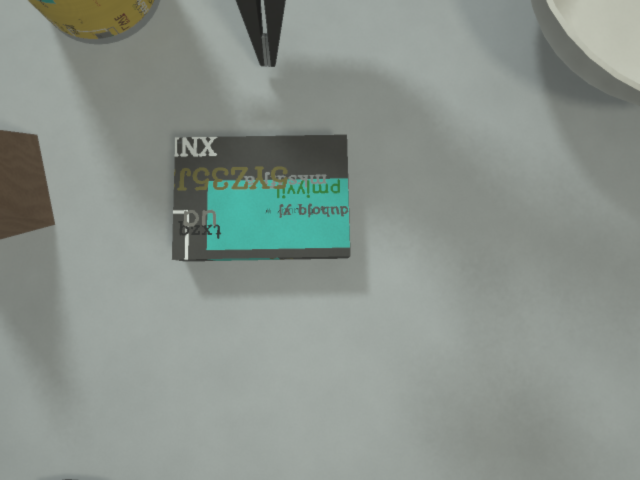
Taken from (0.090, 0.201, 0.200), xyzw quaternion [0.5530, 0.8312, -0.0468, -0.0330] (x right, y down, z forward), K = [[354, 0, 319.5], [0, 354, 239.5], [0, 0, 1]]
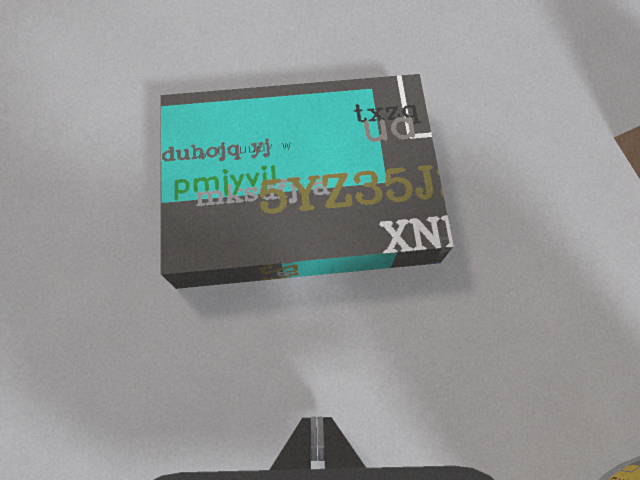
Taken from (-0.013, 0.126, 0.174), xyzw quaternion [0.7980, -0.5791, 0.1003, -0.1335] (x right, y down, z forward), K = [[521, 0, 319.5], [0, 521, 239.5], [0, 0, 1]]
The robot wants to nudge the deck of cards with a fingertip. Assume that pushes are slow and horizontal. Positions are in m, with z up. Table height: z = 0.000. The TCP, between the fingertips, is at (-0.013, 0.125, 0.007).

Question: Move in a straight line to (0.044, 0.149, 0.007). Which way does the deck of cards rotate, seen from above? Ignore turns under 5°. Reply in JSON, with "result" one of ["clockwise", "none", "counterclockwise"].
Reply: {"result": "none"}

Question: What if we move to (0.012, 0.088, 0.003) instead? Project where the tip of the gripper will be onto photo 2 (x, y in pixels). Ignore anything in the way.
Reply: (454, 382)
